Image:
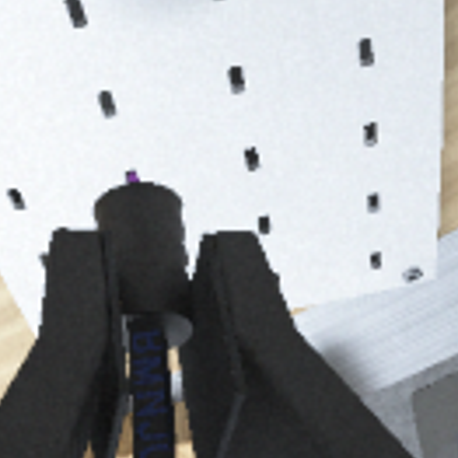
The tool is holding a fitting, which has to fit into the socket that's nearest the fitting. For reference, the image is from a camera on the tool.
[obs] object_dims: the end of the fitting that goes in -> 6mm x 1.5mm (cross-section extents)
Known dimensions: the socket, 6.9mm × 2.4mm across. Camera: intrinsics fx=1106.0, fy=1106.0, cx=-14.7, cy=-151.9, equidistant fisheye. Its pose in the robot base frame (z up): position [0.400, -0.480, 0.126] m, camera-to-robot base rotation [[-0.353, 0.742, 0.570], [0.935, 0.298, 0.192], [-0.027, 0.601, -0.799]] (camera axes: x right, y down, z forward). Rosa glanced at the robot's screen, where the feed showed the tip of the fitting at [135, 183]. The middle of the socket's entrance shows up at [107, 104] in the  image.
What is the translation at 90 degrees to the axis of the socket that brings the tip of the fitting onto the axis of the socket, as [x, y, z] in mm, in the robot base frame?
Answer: [5.4, -1.3, 0.0]
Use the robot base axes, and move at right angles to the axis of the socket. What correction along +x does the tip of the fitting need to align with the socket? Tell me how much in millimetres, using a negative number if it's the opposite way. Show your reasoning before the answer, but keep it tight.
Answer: Move right ≈ -3.7 mm, along [-0.47, 0.88, 0.00]
Move farther from the camera ≈ 4.1 mm, along [0.88, 0.47, 0.00]
x: -3.7 × -0.47 + 4.1 × 0.88 = 5.3 mm
Answer: 5.3
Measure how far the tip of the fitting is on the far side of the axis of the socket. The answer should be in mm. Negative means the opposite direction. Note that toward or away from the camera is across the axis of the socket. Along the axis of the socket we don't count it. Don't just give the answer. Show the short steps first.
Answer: Tip at [135, 183], socket at [107, 104]
Gap along the axis ≈ 19.8 mm
Pushed straight in, it lands at [128, 87]
Its miss has a component of 15.8 px closer to the camera
Scale that way ≈ 3.82 px/mm
Offset = 15.8 / 3.82 = 4.1 mm
Answer: -4.1
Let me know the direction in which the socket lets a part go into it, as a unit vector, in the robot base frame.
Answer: [0.00, 0.00, -1.00]
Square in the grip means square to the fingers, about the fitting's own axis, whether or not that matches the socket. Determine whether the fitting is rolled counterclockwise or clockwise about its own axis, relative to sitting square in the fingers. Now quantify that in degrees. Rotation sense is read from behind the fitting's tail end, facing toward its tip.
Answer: Hard to tell from this view: probably between 10 degrees counterclockwise and 47 degrees counterclockwise. I'd look again from closer, or from another side.
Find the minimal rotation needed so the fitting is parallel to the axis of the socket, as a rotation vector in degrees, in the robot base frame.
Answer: [0, 0, 0]
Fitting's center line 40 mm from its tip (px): [153, 420]
